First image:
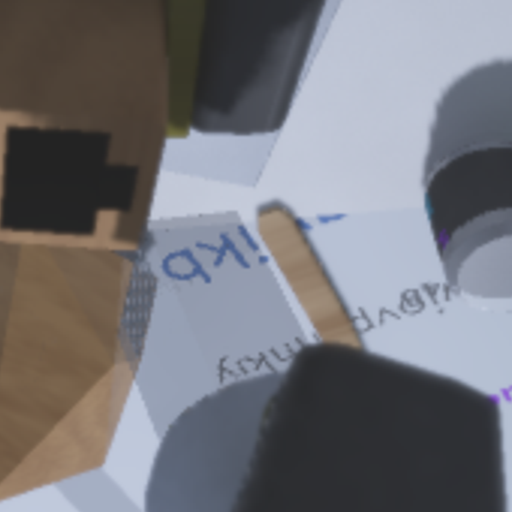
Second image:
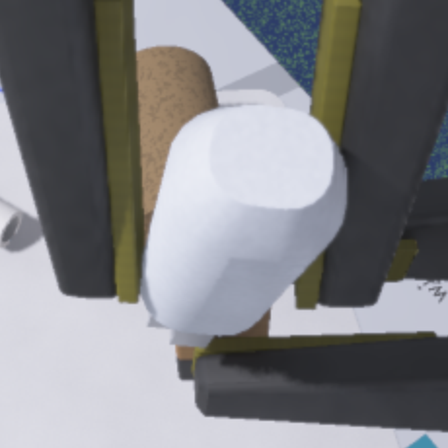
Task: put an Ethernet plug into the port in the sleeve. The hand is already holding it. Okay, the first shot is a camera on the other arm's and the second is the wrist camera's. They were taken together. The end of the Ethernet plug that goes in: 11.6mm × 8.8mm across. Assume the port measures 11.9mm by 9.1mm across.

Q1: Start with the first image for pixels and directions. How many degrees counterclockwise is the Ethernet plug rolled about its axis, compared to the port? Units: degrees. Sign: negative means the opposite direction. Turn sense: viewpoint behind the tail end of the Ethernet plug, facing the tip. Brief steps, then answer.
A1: Across its tip, its midline runs from (113, 279) to (233, 265)
Matched to the port, that would run from (113, 282) to (234, 262)
So it's rolled about 4° clockwise
So: -4

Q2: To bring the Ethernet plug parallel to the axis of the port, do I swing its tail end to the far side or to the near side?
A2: Far side

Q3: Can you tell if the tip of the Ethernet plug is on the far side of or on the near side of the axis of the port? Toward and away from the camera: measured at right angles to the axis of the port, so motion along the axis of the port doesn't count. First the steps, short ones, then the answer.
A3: The first image: tip at (174, 272), port at (52, 183)
The second image: tip at (189, 308), port at (220, 267)
Let g be the gap along the axis, d the offset away from the first image's camera, and s the offset to the right in the first image
s ≈ 8.4 mm
In the first image it looks 5.8 mm out along the axis: 0.8 g + 0.6 d - 0.03 s = 5.8
In the second image it looks -4.3 mm across the axis (right is positive): -0.99 d + 0.12 s = -4.3
Solving: g = 3.5 mm, d = 5.4 mm
So: Far side

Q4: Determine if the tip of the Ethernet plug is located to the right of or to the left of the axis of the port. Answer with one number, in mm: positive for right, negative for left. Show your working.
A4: Tip at (174, 272), port at (52, 183)
Gap along the axis ≈ 3.6 mm
Pushed straight in, it lands at (173, 230)
Its miss has a component of 121.3 px right
Scale that way ≈ 14.45 px/mm
Offset = 121.3 / 14.45 = 8.4 mm
So: 8.4

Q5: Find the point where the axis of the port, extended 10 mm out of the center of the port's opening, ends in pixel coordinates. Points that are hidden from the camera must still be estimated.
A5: (46, 307)

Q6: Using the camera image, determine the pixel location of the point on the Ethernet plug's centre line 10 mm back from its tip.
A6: (224, 385)

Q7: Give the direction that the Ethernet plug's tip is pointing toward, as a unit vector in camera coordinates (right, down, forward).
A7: [-0.22, -0.67, 0.71]

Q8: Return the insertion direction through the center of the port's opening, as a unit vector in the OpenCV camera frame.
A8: [0.08, -0.79, 0.61]

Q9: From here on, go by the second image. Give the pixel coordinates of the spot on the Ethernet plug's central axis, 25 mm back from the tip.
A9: (217, 257)

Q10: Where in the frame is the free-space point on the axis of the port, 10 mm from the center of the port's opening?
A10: (219, 228)

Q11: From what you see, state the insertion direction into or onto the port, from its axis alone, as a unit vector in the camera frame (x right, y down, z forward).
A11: [0.05, 0.47, 0.88]

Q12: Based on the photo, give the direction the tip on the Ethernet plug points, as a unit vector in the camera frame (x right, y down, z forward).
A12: [-0.10, 0.19, 0.98]

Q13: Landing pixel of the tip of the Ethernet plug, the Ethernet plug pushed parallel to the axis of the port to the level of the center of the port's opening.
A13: (190, 320)

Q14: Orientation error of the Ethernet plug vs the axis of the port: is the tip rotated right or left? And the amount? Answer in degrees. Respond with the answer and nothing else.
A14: 9° left
